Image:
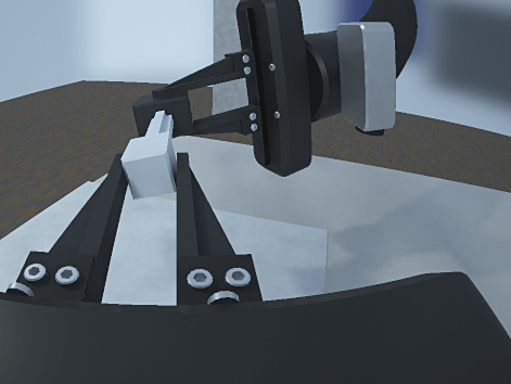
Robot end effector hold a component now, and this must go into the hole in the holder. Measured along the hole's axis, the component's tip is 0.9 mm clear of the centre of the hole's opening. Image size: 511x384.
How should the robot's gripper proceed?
Roll the component 2 degrees clockwise, as seen from its back end. Then push it straight in.
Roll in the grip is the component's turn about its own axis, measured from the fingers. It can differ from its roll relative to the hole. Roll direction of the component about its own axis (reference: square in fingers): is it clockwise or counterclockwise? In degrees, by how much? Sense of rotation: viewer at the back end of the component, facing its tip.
Counterclockwise, 12 degrees
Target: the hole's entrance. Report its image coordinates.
(162, 120)
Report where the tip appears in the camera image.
(162, 120)
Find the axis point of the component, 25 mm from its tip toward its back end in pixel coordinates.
(159, 132)
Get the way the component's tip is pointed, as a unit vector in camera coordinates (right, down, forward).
[0.00, -0.37, 0.93]
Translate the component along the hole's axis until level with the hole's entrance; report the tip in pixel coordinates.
(162, 120)
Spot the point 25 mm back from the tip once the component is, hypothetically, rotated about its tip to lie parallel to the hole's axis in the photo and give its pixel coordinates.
(159, 133)
